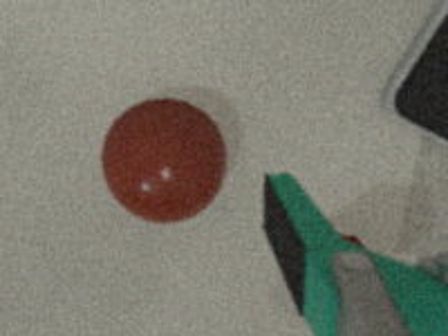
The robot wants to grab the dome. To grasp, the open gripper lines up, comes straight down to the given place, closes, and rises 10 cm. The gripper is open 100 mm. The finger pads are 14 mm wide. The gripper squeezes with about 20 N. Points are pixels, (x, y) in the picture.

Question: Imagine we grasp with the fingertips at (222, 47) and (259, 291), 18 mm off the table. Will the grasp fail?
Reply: Yes
